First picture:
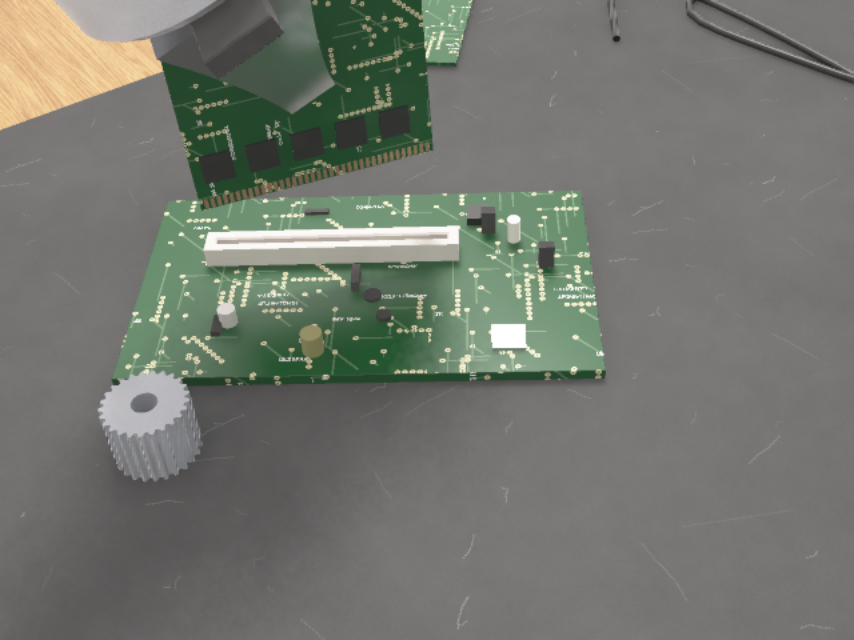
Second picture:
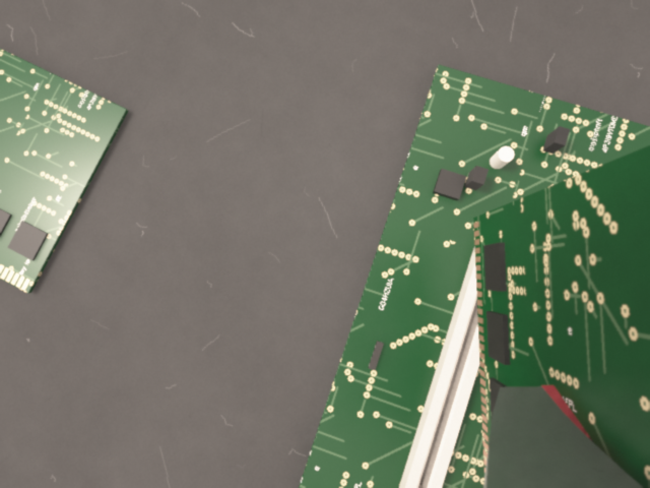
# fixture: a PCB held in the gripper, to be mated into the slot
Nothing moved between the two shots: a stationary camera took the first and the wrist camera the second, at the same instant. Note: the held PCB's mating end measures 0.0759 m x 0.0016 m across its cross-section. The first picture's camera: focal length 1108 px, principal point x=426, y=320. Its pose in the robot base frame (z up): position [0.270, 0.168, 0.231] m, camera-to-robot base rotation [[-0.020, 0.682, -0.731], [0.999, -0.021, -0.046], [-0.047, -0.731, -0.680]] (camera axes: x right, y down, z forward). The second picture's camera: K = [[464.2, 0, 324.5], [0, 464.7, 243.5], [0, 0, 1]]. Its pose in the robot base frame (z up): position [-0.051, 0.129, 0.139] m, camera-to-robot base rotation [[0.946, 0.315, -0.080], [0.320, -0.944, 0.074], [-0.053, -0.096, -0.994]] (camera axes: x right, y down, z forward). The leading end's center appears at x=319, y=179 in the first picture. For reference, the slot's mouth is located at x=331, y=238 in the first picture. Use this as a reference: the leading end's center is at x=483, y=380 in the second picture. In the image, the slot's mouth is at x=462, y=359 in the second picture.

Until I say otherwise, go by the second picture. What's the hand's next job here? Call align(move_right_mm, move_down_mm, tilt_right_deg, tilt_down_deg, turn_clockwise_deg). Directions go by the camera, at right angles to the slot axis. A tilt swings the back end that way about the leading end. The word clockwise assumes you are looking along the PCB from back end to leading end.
align(0.9, -1.2, -2, -2, 20)
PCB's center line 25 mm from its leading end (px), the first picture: x=307, y=112
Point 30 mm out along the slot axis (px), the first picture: x=321, y=162
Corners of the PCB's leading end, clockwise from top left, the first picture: x=205, y=206, x=426, y=149, x=428, y=152, x=206, y=209
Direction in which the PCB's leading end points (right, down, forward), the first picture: [0.07, 0.71, 0.71]
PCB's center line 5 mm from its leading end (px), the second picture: x=490, y=385
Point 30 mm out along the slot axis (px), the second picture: x=496, y=380
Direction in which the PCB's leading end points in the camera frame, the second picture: [0.03, 0.06, 1.00]
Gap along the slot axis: 23.5 mm
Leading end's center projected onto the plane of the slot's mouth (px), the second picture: x=459, y=364
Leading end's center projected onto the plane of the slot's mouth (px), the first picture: x=327, y=237
